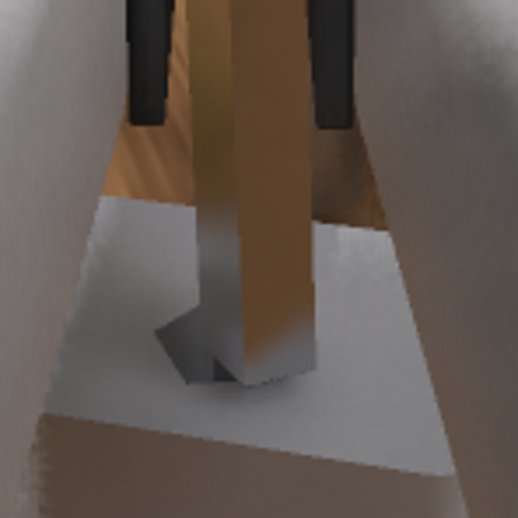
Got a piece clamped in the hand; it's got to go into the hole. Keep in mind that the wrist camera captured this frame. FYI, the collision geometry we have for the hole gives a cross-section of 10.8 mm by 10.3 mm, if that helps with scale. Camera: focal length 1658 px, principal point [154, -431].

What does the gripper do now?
Swing the piece's top 2 degrees right, pivoting on its leading end. Roll it 10 degrees clockwise, as seen from its top. Move the piece 3.3 mm left and 3.1 mm to the far side. Then slide it straight in.

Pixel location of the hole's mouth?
[222, 341]

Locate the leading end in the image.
[264, 348]

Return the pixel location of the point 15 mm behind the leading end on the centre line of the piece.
[257, 175]

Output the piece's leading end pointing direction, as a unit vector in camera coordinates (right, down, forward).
[0.05, 0.98, 0.21]

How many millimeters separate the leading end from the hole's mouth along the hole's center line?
1.9 mm

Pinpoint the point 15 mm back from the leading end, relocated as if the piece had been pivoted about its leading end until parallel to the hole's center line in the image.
[264, 175]

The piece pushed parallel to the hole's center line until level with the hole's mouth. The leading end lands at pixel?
[264, 369]
